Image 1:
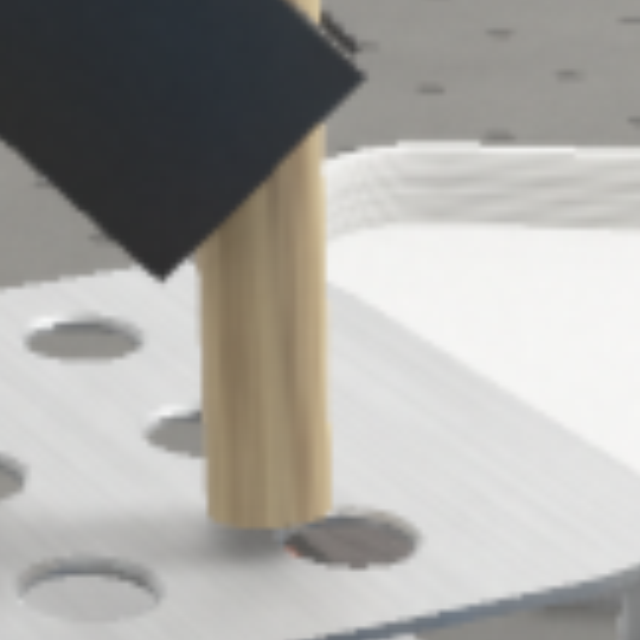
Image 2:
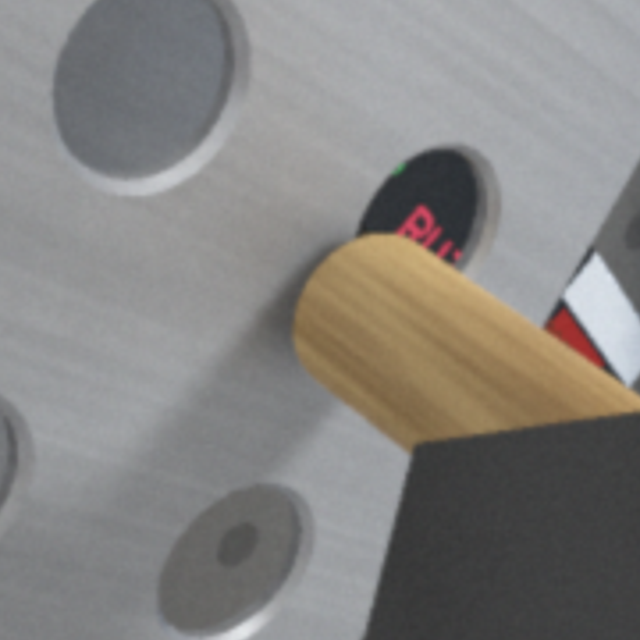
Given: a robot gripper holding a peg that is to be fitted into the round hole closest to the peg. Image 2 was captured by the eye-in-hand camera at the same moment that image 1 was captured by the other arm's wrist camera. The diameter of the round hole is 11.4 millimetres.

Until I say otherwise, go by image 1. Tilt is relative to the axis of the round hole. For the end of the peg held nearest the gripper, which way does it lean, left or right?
left
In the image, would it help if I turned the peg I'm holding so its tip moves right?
No
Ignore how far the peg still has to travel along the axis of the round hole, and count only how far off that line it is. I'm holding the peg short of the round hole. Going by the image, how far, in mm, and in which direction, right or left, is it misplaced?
7.0 mm, left
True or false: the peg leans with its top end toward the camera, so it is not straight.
False
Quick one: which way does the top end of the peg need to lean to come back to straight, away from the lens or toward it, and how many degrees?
Toward the lens, 8°
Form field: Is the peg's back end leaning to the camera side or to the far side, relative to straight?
The back end leans 8° to the far side.
